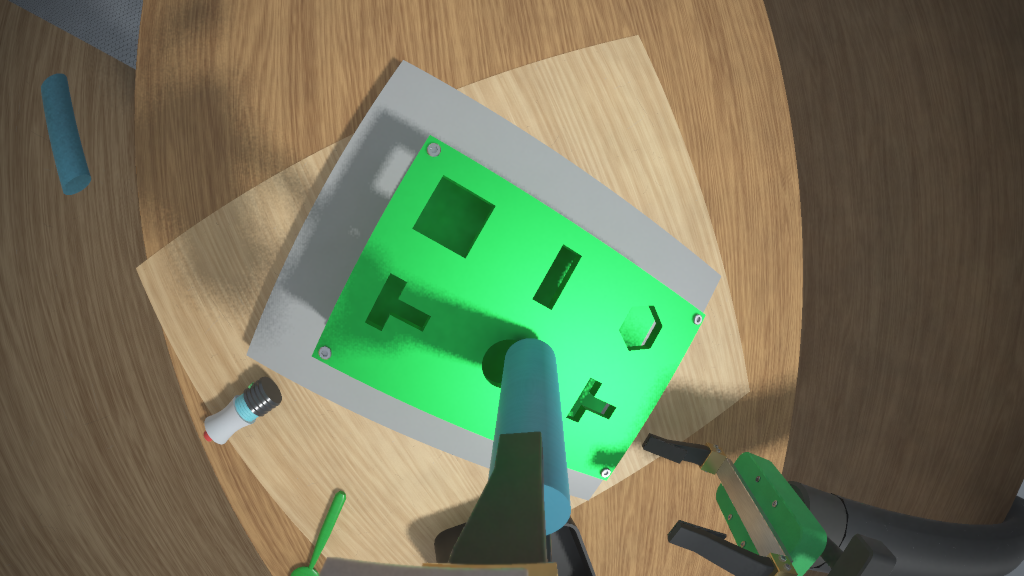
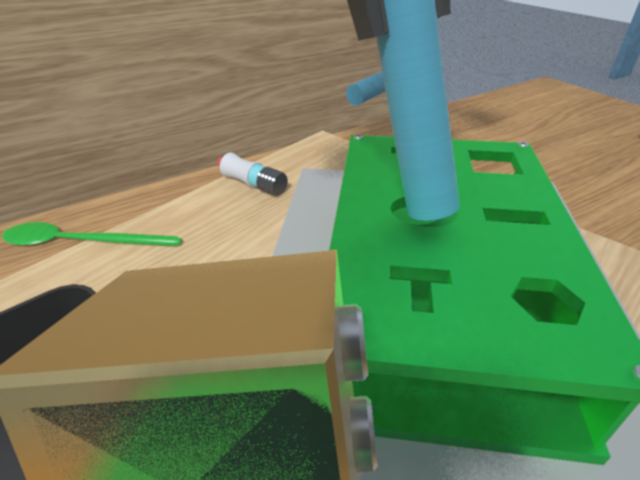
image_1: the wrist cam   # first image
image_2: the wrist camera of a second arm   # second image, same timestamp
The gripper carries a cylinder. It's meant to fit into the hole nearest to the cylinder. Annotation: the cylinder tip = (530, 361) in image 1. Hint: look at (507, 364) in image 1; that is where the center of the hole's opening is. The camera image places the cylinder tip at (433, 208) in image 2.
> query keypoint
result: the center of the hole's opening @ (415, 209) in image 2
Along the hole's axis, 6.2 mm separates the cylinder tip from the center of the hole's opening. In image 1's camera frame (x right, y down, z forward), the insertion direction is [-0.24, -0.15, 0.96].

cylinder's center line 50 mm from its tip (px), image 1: (529, 420)
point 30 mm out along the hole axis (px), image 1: (523, 386)
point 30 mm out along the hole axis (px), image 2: (423, 158)
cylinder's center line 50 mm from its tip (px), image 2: (418, 108)
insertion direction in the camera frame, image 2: [0.01, 0.78, 0.62]
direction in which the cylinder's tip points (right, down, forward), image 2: [0.25, 0.87, 0.43]
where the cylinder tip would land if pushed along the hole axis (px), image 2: (431, 218)
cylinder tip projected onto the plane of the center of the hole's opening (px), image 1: (527, 357)
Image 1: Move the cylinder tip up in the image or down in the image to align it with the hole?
down
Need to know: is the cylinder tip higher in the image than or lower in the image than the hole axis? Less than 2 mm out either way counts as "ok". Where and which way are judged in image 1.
higher
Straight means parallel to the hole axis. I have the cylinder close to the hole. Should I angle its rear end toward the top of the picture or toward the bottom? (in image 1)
Top
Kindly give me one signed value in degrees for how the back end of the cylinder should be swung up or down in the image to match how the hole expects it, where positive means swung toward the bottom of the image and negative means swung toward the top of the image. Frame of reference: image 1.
-8°
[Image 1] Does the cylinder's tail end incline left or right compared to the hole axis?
left
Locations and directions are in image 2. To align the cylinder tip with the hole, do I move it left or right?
left
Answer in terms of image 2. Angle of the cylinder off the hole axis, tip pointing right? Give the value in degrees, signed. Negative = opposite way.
17
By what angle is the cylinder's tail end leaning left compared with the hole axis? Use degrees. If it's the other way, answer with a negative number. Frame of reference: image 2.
17
